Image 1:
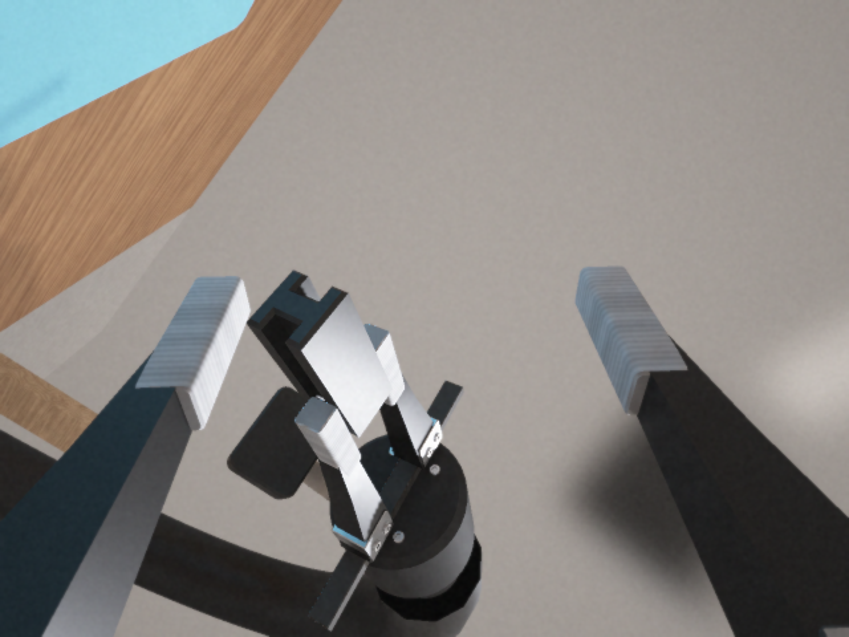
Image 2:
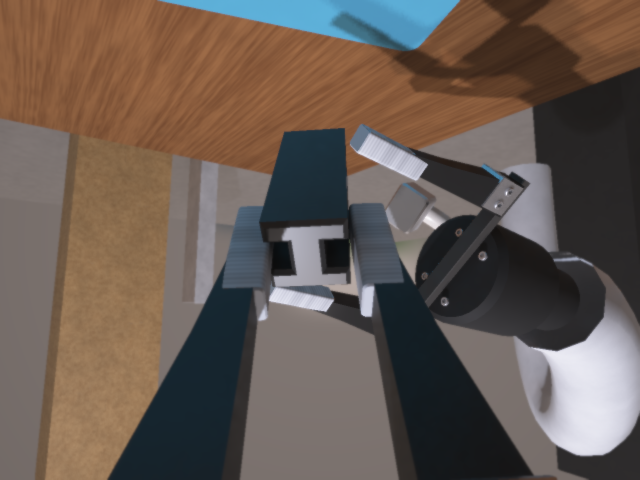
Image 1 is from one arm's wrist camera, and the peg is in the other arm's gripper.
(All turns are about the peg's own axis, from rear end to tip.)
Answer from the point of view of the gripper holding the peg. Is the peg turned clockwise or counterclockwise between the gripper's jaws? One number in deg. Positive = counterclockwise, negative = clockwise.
4
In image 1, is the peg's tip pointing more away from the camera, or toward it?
toward
